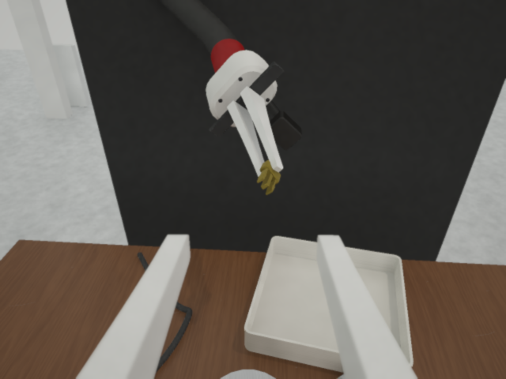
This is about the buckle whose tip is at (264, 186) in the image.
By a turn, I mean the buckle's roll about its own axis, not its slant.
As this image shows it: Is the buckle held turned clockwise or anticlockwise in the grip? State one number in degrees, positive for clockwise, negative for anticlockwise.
10
